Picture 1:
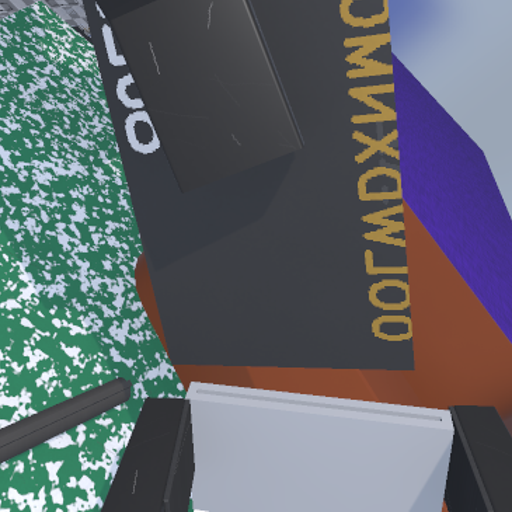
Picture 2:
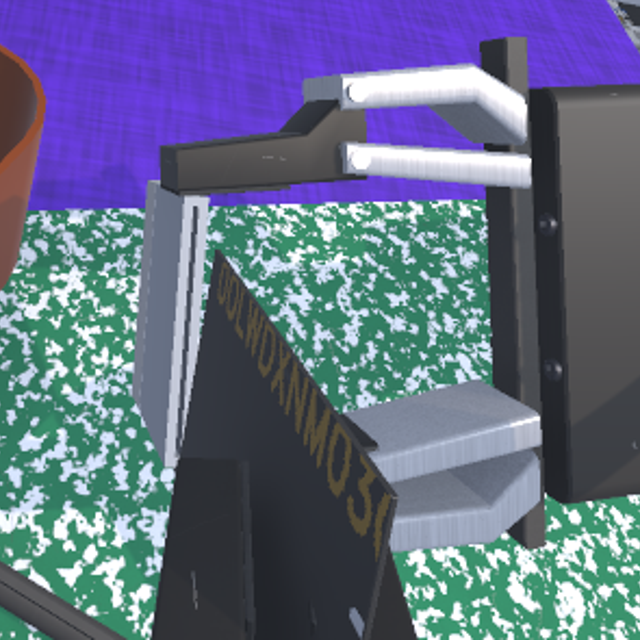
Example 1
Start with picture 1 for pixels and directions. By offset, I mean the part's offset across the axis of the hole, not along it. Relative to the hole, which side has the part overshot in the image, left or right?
Left
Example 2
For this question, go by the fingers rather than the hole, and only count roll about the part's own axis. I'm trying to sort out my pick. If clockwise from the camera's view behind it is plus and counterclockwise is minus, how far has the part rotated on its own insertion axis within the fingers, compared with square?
9°
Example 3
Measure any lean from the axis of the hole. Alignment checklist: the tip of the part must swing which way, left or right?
left
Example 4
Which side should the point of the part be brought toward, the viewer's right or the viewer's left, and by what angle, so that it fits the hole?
The viewer's left, 8°
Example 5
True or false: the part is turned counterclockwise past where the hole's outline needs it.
False
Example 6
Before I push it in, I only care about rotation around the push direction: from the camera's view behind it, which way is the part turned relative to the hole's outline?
Clockwise
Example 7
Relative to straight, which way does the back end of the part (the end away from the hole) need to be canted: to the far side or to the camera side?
Camera side
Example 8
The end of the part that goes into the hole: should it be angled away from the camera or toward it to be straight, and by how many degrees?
Away from the camera, 2°
